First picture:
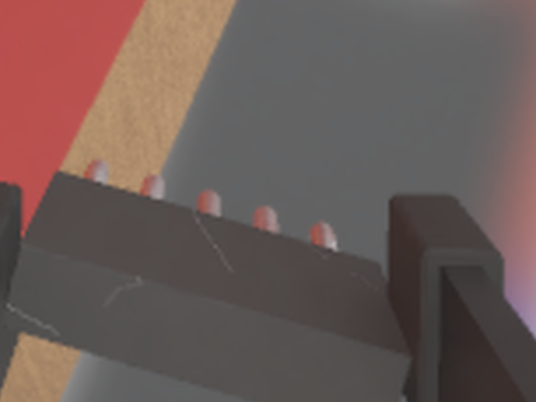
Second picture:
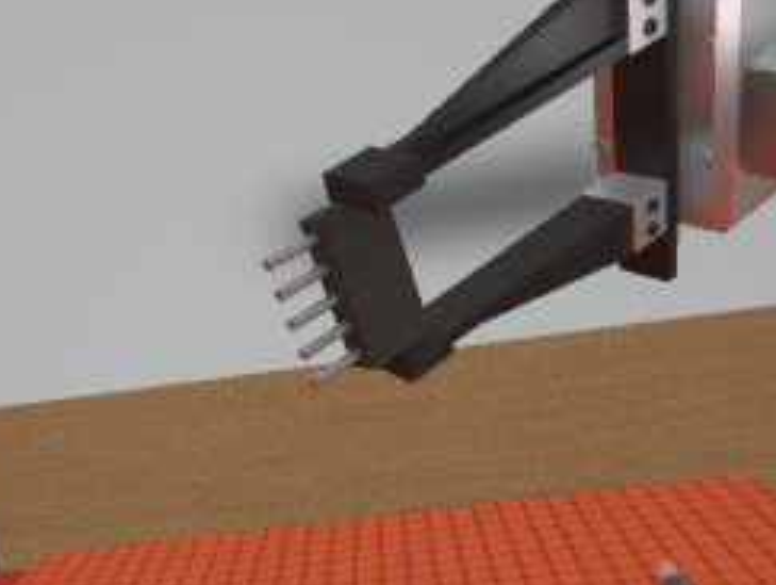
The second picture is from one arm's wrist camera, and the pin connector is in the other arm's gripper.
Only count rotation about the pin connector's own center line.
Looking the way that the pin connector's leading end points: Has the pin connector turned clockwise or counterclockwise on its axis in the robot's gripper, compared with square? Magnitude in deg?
13.7 degrees clockwise
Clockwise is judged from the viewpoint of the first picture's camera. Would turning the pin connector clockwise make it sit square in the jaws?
no
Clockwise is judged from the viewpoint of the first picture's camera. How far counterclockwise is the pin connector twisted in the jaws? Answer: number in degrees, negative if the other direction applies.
-13.7
